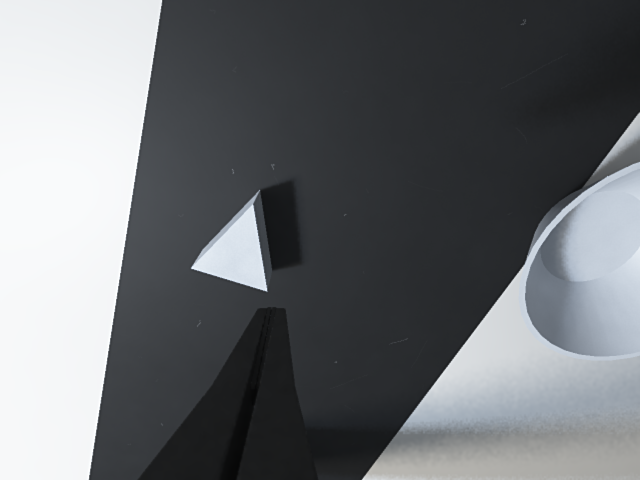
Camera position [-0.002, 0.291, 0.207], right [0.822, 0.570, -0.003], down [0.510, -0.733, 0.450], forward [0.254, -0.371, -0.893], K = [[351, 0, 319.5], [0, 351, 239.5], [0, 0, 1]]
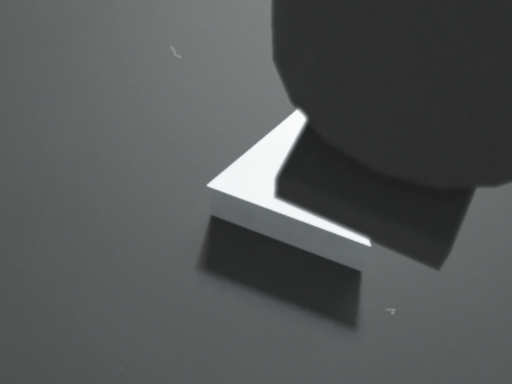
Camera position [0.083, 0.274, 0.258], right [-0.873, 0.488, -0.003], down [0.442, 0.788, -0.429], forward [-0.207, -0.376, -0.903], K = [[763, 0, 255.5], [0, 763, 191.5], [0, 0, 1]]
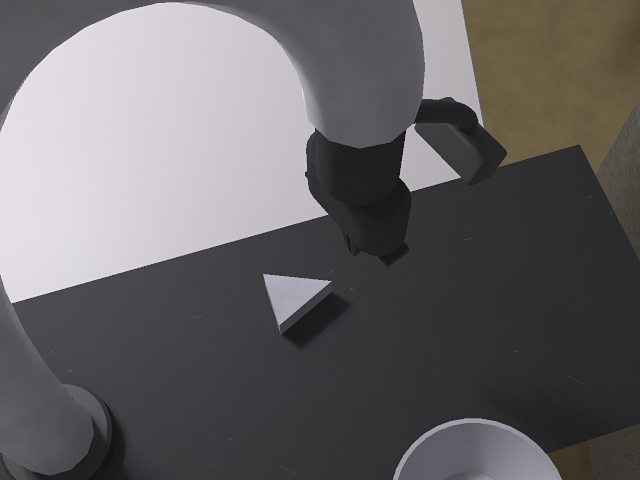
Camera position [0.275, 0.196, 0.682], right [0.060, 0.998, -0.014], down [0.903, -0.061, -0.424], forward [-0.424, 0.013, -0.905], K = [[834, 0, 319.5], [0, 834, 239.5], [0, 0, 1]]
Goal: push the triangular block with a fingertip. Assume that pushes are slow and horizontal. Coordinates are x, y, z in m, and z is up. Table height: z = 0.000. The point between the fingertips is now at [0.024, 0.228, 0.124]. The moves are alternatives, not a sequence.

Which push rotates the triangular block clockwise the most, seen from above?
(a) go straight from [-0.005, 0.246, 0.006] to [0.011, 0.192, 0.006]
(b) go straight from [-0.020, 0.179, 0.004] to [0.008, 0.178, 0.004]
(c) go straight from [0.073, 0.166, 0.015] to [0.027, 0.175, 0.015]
(c)

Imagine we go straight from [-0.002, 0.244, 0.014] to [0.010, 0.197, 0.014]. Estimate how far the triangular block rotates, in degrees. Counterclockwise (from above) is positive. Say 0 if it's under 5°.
0

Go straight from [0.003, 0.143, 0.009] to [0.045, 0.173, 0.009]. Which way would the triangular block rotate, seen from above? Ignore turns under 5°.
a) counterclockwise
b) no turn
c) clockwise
a

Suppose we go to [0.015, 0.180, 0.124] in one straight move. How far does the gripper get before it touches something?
All the way

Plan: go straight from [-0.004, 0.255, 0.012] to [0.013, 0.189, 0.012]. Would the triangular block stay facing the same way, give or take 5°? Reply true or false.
true

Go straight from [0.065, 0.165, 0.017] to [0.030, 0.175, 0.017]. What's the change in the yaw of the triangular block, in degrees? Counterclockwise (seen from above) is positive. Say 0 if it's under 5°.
-15

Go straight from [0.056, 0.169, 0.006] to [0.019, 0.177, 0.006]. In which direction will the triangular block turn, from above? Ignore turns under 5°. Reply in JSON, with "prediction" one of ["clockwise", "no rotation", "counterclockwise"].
{"prediction": "clockwise"}

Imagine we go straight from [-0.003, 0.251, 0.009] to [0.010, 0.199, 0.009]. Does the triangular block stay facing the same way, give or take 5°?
Yes

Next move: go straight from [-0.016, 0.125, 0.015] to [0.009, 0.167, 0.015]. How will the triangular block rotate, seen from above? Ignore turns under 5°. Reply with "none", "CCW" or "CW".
CW

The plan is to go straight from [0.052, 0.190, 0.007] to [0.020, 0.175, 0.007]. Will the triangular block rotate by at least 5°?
Yes.
